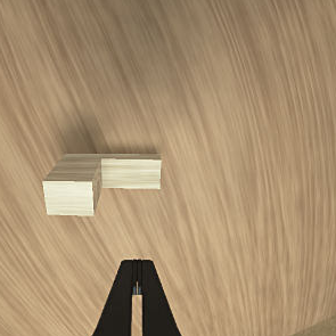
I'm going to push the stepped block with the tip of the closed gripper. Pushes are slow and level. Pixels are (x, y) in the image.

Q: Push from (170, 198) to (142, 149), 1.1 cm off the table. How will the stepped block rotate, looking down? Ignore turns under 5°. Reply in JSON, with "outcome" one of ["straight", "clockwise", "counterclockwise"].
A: {"outcome": "counterclockwise"}
